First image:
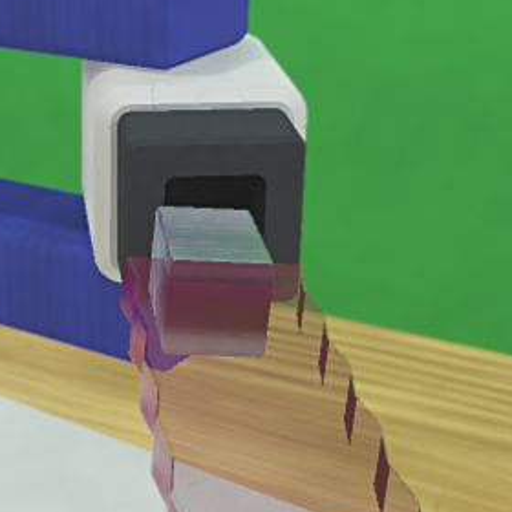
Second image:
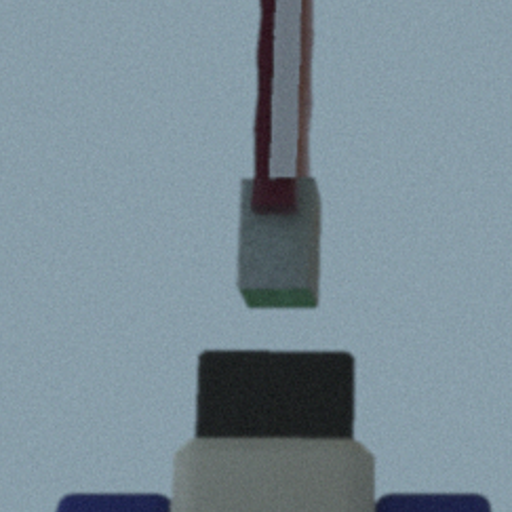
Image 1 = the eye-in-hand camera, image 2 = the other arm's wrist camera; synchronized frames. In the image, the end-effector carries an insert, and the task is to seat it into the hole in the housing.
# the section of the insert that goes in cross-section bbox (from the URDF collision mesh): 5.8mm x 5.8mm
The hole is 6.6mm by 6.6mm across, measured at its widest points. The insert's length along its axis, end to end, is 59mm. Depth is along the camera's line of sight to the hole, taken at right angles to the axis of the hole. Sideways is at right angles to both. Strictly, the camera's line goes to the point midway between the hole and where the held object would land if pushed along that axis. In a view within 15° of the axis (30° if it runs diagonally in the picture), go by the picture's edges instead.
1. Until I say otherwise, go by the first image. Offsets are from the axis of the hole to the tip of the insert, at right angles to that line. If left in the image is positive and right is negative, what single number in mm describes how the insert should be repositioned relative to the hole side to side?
-2 mm
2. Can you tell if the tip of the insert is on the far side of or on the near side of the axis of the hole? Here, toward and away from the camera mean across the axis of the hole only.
near side
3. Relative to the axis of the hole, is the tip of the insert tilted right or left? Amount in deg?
right, 1°
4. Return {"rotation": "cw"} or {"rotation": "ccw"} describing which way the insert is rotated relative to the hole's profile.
{"rotation": "cw"}
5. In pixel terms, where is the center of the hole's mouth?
(214, 223)
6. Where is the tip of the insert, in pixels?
(198, 250)
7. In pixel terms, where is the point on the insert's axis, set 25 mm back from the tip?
(268, 458)
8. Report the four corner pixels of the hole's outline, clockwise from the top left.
(164, 176), (267, 174), (263, 269), (162, 271)
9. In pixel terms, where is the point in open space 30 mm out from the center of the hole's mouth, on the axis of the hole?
(309, 455)
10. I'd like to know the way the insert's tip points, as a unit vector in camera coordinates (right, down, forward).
[0.01, -0.35, 0.94]
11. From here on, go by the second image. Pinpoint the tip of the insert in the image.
(278, 298)
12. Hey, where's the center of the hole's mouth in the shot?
(279, 368)
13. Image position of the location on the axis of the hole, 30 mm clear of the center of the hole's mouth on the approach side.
(287, 12)
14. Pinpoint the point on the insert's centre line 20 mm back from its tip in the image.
(286, 57)
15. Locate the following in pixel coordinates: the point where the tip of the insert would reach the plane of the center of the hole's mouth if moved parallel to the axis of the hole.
(276, 362)
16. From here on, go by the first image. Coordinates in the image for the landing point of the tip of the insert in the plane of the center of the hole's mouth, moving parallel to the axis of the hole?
(188, 222)
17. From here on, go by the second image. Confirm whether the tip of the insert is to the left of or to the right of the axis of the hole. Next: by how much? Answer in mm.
0 mm
